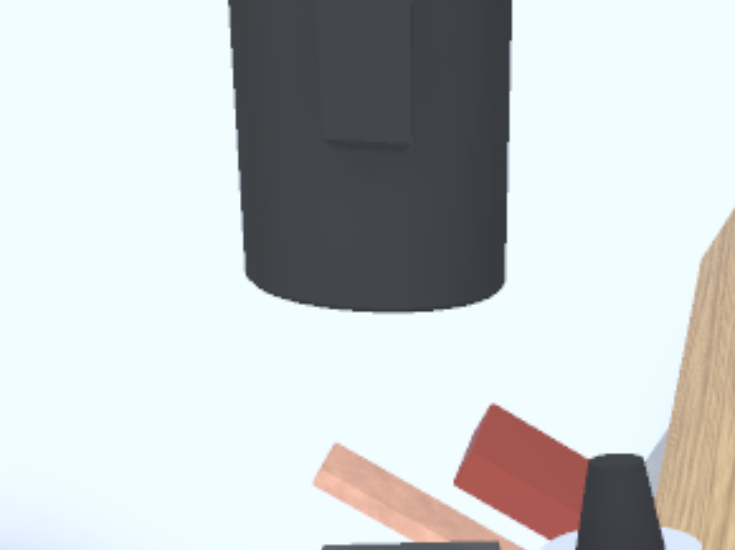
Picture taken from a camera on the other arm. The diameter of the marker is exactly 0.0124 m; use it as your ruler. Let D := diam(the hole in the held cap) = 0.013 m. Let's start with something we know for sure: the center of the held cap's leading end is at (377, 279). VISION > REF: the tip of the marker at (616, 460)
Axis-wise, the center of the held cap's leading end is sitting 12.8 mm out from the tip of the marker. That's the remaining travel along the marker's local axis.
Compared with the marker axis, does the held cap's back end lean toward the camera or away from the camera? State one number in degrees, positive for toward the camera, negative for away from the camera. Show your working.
If it were straight, the held cap would be seen about 82° from end-on
It's seen about 76° from end-on
Its back end leans 82 - 76 = 6° toward the camera, so its leading end points away from the camera
Final answer: 6
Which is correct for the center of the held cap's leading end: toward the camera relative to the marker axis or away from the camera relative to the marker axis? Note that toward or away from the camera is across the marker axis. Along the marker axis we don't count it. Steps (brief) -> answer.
Leading end at (377, 279), marker at (616, 460)
Gap along the axis ≈ 12.8 mm
Pushed straight on, it lands at (400, 483)
Its miss has a component of 9.2 px toward the camera
Scale that way ≈ 4.14 px/mm
Offset = 9.2 / 4.14 = 2.2 mm
Final answer: toward
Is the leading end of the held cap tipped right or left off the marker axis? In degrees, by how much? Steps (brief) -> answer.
Leading end at (377, 279)
10 mm back along its center line: (373, 102)
If it were straight, that would be at (356, 100)
The difference has a component of 17.9 px right
At about 17.47 px/mm, that's 17.9 / 17.47 = 1.0 mm
Its back end leans asin(1.0 / 10) = 6° that way, so its leading end points left
Final answer: left, 6 degrees
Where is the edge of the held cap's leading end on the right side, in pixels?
(504, 285)
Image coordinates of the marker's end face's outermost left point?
(588, 462)
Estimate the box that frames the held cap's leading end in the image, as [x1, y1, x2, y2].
[246, 249, 504, 314]
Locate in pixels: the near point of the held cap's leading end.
(369, 313)
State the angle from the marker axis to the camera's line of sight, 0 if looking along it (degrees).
75 degrees
